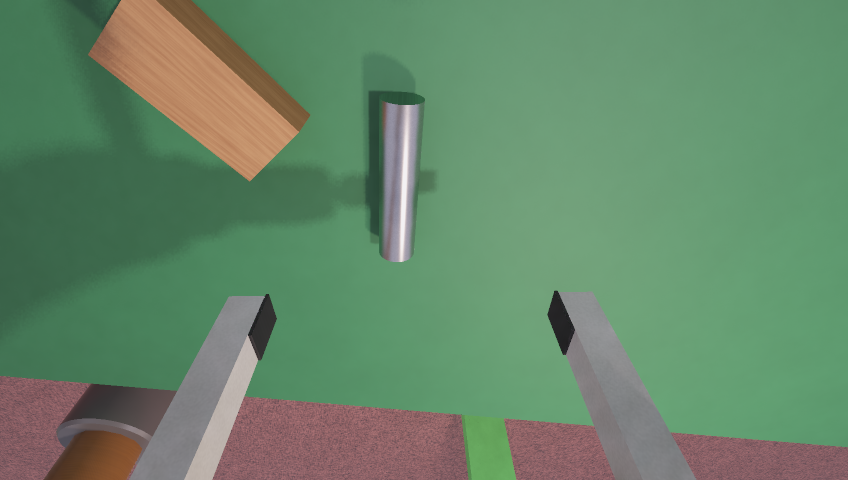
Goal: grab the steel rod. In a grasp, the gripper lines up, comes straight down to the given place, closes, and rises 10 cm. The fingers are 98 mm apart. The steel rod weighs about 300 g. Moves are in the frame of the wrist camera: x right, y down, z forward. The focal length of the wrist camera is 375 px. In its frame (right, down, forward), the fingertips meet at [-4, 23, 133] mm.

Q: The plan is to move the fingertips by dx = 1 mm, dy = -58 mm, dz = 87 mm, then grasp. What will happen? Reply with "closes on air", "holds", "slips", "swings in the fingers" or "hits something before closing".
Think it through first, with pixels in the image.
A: Open fingertips: [335, 180] and [503, 180]
Their height above the table: 6 mm
Way in: clear.
The fingers overlap it by 17 mm from their tips.
Width at the pads: 22 mm
Once gripped, the pads press on it head-on.
Weight: about 300 g
Center of mass: [399, 184], 0 mm horizontally from the middle of where it's gripped
The pads can hold that.
Answer: holds

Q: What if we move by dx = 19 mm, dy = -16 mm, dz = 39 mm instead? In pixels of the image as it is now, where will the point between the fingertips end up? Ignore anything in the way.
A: [458, 254]

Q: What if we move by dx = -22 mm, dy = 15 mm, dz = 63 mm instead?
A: [374, 313]
